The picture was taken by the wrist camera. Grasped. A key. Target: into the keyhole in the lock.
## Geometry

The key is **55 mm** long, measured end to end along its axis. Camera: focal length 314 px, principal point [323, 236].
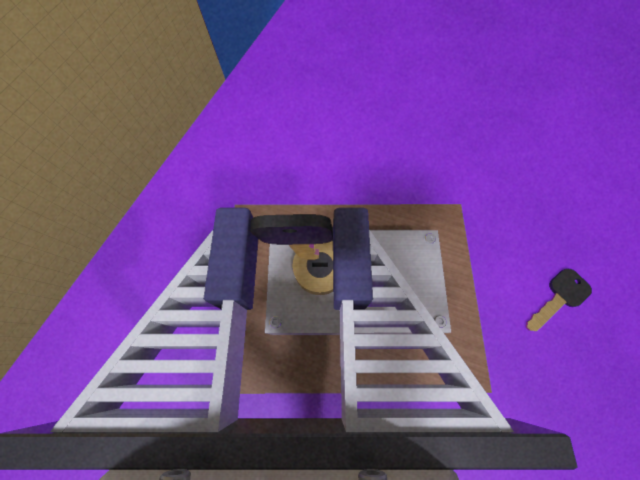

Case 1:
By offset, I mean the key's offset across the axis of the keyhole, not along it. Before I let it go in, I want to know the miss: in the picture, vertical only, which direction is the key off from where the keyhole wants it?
Down
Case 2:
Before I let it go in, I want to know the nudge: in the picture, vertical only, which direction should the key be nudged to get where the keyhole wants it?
Up
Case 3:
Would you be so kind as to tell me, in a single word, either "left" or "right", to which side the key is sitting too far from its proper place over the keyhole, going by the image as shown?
left
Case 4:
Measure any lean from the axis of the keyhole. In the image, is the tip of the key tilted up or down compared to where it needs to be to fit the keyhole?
up
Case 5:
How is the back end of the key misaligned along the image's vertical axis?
Tilted down
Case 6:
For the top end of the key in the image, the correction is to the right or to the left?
right
